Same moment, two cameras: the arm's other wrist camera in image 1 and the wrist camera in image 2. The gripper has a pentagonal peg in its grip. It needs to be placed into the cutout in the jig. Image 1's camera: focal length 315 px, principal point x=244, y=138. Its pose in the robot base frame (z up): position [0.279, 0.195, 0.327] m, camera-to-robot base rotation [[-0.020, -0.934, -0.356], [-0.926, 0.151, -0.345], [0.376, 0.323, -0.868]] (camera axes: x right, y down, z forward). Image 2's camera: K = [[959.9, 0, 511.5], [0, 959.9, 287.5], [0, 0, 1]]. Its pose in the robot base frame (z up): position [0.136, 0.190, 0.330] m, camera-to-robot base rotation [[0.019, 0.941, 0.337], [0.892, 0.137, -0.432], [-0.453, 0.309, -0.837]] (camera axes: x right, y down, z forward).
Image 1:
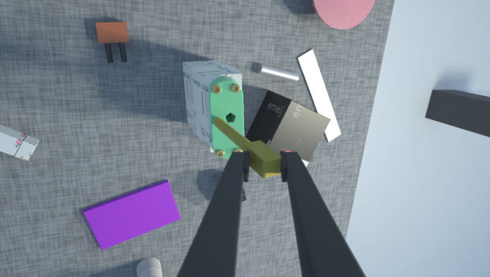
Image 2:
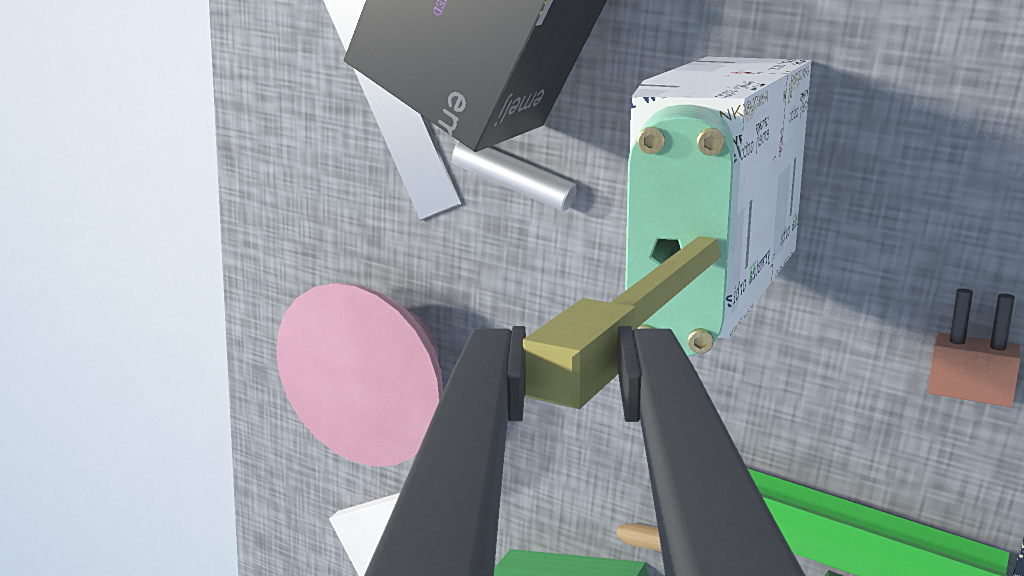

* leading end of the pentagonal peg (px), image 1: x=217, y=121
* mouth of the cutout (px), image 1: x=230, y=118
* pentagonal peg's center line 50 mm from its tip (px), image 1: x=245, y=144
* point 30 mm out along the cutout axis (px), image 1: x=234, y=131
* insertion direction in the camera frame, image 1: [-0.14, -0.35, 0.93]
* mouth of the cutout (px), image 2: x=667, y=253
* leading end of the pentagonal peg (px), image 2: x=707, y=249
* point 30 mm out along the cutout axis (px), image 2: x=656, y=293
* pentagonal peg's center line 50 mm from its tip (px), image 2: x=627, y=313
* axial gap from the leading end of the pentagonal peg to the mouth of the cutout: 1.1 mm
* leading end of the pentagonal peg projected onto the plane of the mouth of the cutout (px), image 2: x=707, y=248
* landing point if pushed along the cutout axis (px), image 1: x=217, y=121
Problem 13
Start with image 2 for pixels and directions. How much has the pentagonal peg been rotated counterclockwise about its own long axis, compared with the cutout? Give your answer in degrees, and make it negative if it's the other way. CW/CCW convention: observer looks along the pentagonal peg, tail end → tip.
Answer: 0.0
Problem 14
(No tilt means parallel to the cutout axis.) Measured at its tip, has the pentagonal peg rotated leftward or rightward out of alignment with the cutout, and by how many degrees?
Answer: Rightward, 16.1°
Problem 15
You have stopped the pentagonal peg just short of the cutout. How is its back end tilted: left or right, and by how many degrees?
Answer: Left, 16.1°
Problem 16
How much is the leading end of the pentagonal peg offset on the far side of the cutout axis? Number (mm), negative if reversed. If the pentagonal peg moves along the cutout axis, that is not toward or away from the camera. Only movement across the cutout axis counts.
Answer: -3.1
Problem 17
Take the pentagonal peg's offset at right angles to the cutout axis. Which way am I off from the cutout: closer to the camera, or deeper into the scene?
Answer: Closer to the camera.
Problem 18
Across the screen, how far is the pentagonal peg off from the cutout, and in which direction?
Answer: 9.3 mm to the right
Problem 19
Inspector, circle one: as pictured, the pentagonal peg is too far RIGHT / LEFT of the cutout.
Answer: Right
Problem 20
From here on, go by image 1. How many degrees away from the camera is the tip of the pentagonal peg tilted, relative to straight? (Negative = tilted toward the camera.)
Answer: -4.4°
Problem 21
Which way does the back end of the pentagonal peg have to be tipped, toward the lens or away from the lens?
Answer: Toward the lens
